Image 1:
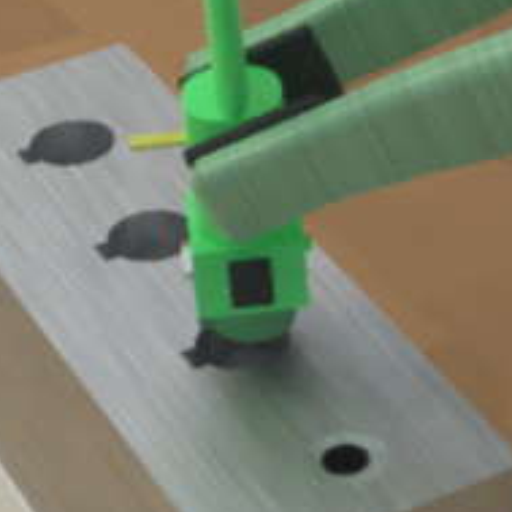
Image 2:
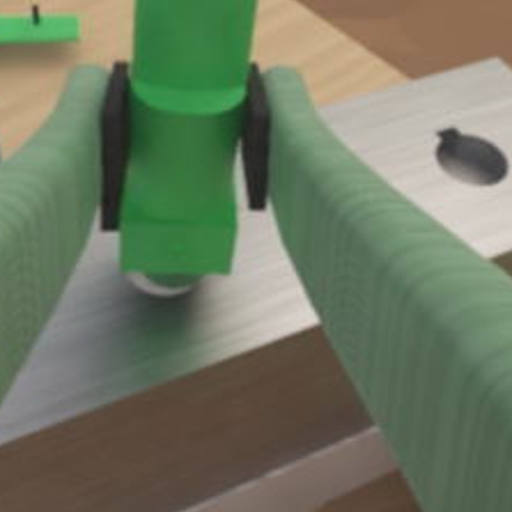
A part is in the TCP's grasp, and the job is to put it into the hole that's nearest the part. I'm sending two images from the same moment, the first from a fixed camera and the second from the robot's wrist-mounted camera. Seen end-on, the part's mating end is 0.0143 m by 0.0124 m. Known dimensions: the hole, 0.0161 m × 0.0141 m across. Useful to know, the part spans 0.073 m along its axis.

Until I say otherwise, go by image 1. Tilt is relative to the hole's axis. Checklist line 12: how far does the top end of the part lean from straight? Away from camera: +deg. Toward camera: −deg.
2.1°
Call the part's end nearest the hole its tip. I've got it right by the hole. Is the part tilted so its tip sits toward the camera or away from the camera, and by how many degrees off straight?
Tip toward the camera, 2.1°
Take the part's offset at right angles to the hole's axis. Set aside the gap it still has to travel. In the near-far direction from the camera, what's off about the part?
It's too far from the camera.
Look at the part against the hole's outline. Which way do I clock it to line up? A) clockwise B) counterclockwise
B
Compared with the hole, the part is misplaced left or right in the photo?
Right
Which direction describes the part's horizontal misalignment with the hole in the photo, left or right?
Right
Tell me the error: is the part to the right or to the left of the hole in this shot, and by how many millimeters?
To the right, 2 millimeters
